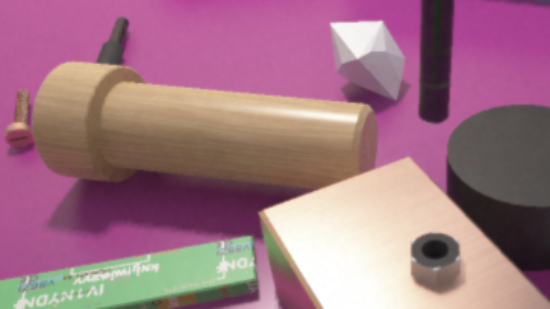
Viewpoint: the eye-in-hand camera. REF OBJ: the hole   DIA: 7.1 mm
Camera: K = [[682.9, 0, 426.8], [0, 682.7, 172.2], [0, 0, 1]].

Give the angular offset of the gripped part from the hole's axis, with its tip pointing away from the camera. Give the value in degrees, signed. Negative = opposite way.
-0.7
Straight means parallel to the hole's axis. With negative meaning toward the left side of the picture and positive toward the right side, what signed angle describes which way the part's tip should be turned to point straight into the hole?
+1.8°
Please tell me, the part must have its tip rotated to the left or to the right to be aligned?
To the right.
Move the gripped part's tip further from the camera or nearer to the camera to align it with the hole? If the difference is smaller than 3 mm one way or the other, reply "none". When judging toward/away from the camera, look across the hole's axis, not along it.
Further
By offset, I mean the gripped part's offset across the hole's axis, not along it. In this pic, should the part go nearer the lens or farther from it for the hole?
Farther
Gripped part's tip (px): (433, 118)
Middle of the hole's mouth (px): (435, 249)
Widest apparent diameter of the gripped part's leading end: 21 px
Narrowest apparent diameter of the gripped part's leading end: 12 px
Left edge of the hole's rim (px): (421, 249)
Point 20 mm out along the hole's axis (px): (435, 189)
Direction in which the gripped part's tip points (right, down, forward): [-0.02, 0.79, 0.62]
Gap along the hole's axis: 43 mm
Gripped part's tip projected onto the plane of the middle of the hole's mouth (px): (433, 263)
